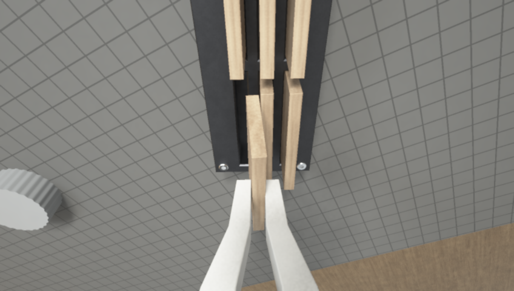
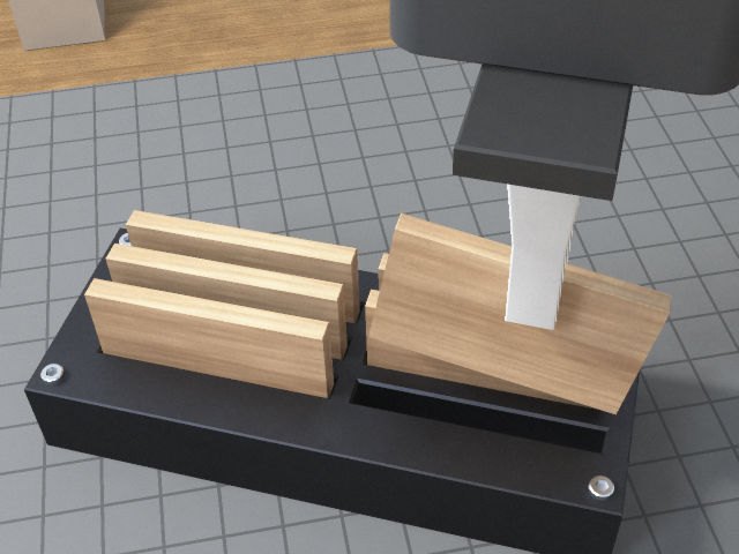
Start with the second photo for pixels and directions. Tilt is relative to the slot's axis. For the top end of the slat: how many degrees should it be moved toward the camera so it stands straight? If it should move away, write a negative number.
+3°
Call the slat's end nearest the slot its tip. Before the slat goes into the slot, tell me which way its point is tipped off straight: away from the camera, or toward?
Toward
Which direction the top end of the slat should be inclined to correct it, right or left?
It should be inclined to the left.
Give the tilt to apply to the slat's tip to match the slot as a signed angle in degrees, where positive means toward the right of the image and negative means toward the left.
+10°
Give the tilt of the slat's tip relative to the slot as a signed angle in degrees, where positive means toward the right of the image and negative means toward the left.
-10°
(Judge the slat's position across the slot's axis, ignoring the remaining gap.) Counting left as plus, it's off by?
-3 mm
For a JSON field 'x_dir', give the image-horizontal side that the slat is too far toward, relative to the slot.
right
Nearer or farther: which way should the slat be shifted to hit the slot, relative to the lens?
Nearer
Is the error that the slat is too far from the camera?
Yes
